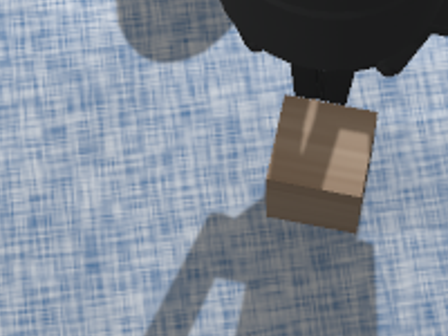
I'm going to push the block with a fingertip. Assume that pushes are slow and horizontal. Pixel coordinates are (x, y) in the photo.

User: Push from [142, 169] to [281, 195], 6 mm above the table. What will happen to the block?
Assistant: It slides, and turns counterclockwise by about 25° (seen from above).
